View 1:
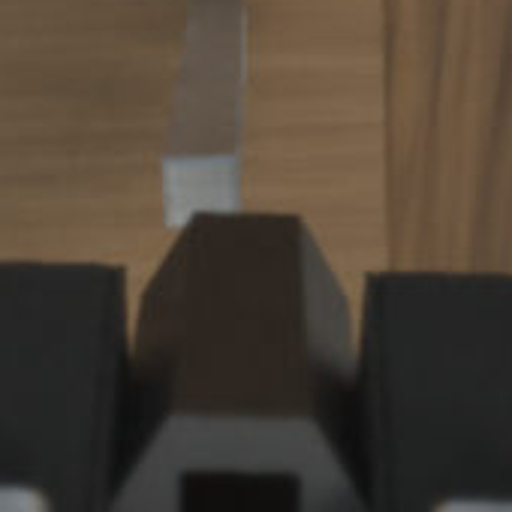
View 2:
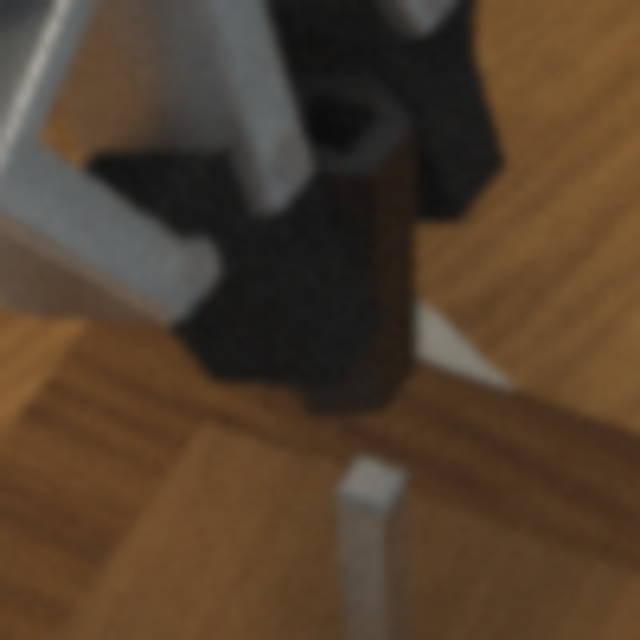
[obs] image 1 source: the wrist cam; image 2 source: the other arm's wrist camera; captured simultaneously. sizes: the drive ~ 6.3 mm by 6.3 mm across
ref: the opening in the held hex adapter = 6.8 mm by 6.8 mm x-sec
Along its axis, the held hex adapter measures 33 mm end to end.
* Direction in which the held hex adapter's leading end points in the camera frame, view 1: [0.03, -0.33, 0.94]
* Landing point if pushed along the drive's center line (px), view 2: (352, 504)
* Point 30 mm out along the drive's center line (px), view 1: (185, 335)
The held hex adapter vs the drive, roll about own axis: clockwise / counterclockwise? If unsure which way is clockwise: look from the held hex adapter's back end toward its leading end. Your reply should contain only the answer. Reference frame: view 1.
Clockwise
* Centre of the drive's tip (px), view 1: (200, 194)
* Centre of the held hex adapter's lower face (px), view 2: (346, 369)
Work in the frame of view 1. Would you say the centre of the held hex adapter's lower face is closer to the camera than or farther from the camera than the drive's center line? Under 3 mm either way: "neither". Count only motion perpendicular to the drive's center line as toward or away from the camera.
neither
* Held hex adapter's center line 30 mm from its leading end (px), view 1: (239, 499)
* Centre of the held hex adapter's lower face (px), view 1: (244, 295)
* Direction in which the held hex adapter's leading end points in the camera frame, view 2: [0.00, 0.55, 0.84]
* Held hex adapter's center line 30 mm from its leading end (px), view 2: (334, 147)
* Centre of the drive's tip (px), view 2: (371, 481)
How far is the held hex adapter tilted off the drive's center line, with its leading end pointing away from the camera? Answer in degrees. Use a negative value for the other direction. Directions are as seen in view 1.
-0.2
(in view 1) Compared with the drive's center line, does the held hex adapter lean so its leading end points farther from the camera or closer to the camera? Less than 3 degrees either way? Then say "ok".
ok
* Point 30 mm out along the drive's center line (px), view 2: (364, 290)
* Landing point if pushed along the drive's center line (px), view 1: (247, 198)
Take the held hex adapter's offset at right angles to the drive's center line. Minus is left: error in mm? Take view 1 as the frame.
4.0 mm
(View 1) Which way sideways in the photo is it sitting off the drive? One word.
right
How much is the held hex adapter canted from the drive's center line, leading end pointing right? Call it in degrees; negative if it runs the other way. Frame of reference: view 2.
0.2
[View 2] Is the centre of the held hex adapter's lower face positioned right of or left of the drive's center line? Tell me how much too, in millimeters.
Left, 2.3 mm
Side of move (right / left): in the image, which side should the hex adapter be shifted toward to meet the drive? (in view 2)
Right
